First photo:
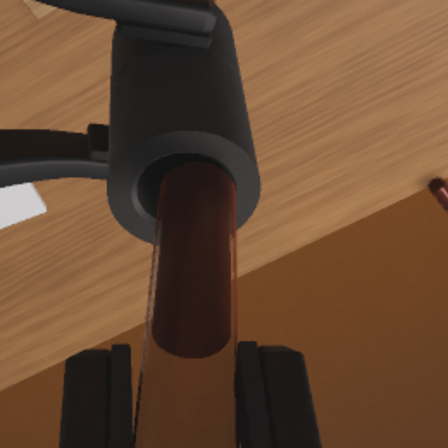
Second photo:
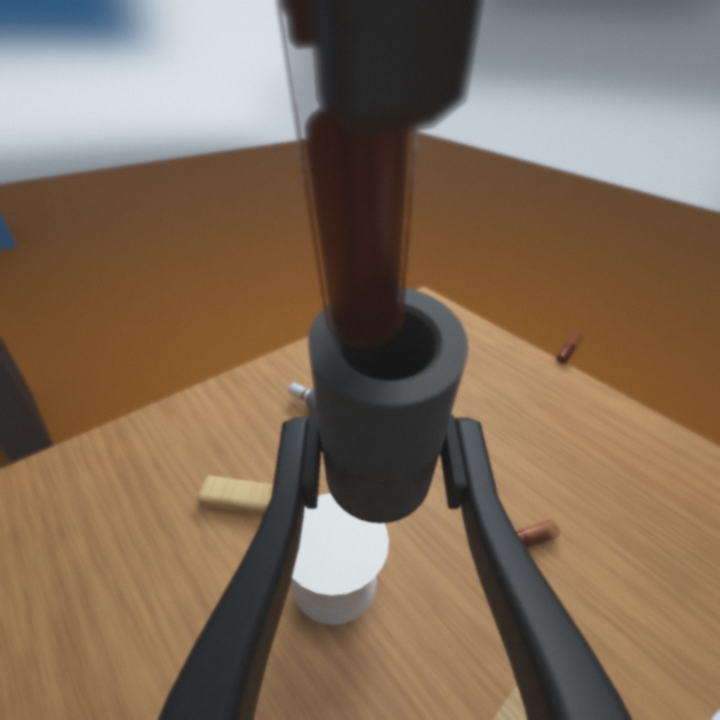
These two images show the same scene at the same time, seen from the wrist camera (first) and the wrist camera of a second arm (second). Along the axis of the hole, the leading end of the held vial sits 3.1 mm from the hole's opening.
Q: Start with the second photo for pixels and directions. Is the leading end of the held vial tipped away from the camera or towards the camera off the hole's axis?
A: away

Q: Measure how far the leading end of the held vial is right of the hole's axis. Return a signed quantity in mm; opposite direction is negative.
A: -3.7

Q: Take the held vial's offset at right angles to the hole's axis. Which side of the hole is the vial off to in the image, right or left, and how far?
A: Left, 3.7 mm

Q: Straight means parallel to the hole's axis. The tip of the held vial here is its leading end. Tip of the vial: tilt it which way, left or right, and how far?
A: 1.7° to the left

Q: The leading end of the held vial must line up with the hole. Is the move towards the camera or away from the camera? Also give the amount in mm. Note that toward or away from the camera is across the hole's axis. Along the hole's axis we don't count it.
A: towards, 0.9 mm

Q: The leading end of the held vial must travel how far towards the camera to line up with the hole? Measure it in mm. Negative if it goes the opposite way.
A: 0.9
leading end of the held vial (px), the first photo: (197, 190)
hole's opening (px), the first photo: (183, 193)
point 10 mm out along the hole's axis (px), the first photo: (187, 236)
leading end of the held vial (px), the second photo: (364, 319)
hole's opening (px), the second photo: (387, 338)
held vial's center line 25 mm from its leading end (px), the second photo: (358, 170)
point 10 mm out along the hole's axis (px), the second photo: (391, 289)
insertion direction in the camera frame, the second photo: [0.00, 0.64, 0.77]
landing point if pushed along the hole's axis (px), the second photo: (364, 333)
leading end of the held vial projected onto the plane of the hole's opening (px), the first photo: (196, 177)
